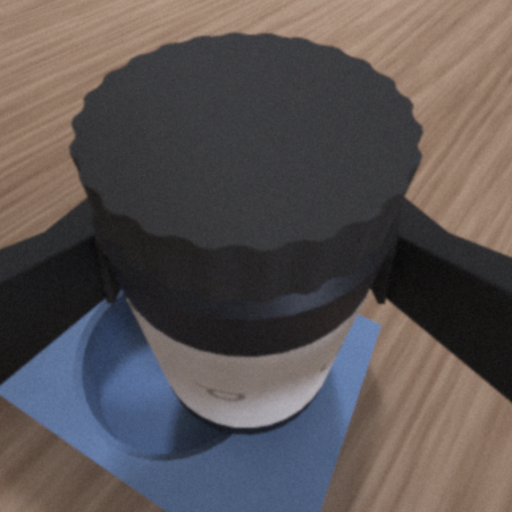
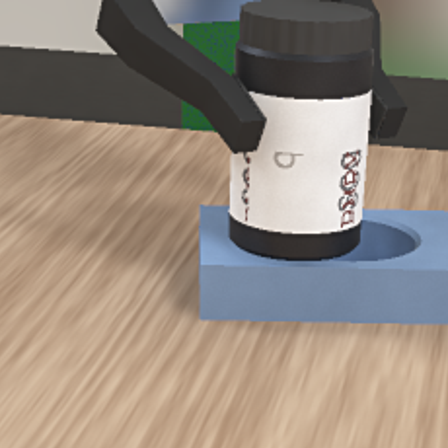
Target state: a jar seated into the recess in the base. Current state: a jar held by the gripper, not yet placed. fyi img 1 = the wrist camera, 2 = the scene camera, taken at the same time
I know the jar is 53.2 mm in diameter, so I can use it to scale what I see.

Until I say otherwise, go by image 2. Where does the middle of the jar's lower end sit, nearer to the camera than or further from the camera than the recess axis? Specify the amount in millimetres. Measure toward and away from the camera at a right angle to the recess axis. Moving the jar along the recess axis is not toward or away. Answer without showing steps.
Nearer, 13.0 mm
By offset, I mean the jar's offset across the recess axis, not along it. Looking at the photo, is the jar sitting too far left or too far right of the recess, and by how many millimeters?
Too far left, 19.6 mm
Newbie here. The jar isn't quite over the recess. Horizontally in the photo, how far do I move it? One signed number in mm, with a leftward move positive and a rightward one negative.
-19.6 mm
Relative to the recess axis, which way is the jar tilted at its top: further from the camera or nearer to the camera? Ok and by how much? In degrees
Further, 0.5°
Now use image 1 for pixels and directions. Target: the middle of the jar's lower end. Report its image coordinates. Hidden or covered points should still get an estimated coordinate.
[245, 347]
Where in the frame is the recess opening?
[175, 347]
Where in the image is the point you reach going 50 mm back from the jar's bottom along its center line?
[245, 264]
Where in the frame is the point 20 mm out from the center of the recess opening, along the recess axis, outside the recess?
[166, 321]
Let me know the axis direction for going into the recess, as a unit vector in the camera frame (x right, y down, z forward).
[-0.01, 0.63, 0.78]
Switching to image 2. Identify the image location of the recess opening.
[342, 235]
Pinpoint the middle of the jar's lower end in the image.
[293, 241]
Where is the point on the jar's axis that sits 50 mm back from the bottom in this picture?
[300, 118]
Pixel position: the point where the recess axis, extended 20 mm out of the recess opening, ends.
[345, 188]
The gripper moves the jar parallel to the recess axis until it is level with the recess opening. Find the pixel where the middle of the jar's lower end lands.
[293, 242]
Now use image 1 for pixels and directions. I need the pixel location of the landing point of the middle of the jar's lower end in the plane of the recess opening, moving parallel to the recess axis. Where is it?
[245, 347]
